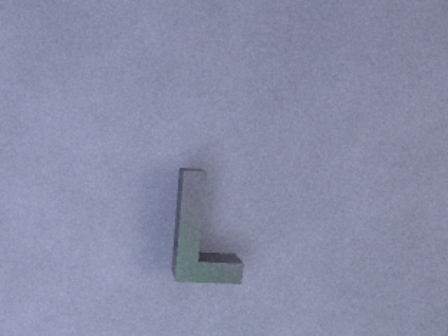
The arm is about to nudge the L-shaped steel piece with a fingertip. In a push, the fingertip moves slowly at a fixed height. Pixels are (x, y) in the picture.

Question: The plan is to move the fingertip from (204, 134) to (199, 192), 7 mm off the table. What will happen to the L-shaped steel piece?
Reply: It slides along with almost no turn.

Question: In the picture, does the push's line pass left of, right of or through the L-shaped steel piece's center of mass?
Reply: Through it

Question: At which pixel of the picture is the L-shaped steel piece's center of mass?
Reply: (196, 238)

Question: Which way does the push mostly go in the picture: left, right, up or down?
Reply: down
